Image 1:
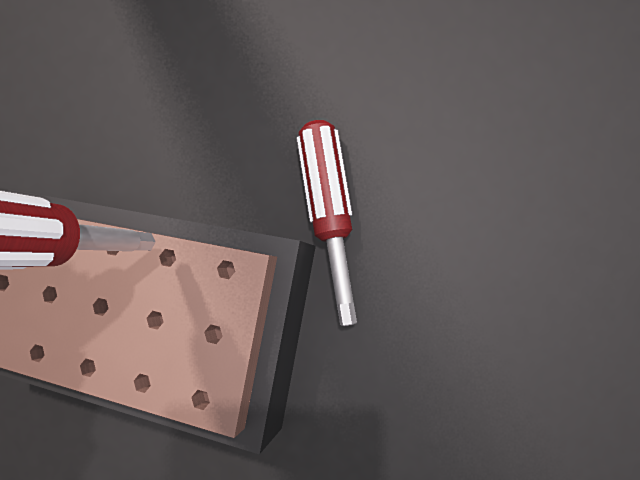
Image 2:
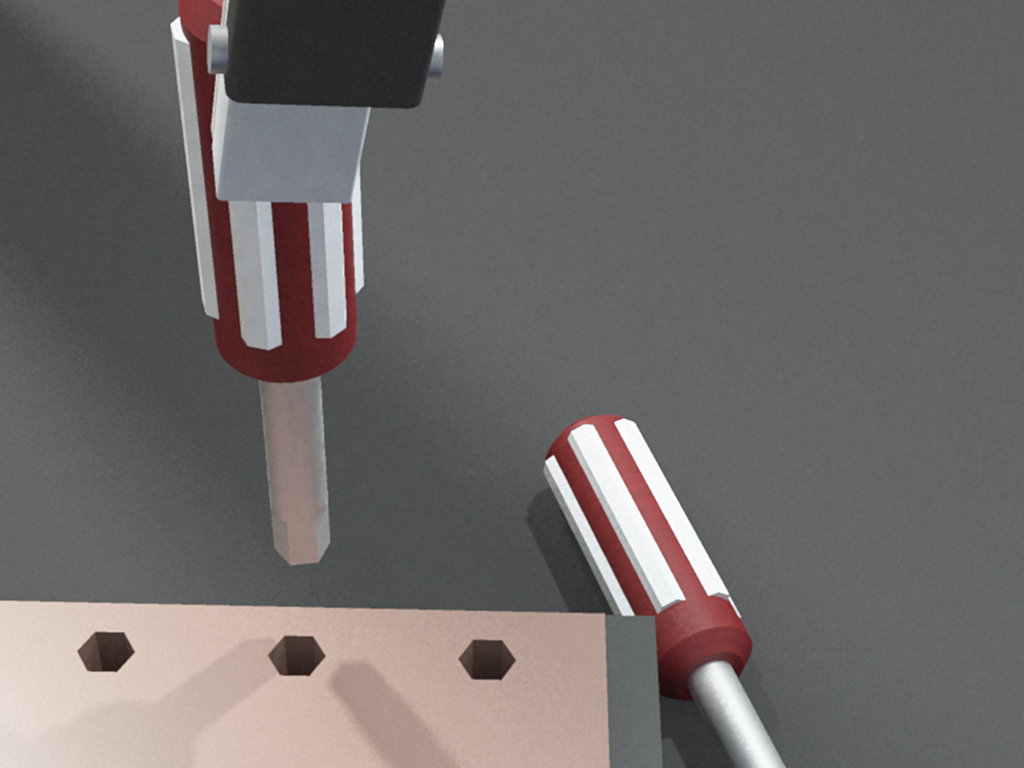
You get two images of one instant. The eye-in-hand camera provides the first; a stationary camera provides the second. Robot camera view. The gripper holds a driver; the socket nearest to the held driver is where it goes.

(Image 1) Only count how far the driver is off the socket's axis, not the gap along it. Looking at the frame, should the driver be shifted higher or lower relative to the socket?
Lower
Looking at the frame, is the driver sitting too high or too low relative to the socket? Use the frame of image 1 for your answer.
Too high
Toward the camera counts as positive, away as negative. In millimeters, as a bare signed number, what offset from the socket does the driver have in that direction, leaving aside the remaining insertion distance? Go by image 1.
1.7
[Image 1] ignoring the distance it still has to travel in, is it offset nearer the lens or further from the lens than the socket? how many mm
nearer the lens, 1.7 mm
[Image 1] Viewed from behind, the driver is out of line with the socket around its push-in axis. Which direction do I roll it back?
Clockwise
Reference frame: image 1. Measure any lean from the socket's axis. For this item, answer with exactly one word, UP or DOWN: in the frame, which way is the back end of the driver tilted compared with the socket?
DOWN
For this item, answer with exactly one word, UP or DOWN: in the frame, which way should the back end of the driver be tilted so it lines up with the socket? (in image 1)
UP
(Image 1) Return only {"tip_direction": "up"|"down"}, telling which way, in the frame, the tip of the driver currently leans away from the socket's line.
{"tip_direction": "up"}
